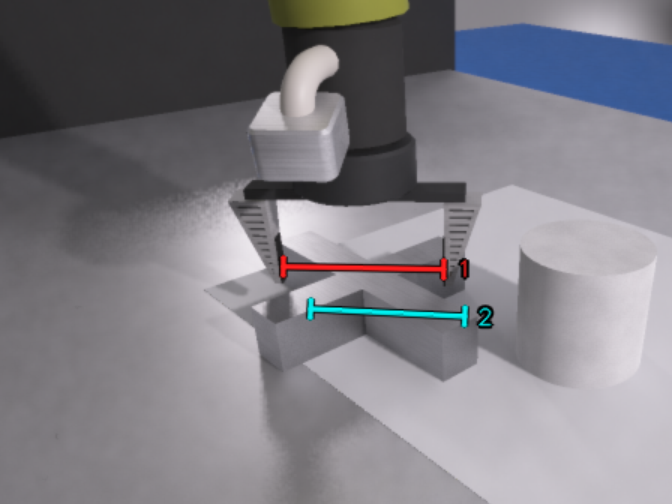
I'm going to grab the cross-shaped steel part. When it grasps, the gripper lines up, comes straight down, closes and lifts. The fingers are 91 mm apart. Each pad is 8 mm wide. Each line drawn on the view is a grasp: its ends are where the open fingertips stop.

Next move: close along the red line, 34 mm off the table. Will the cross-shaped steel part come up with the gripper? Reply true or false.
false
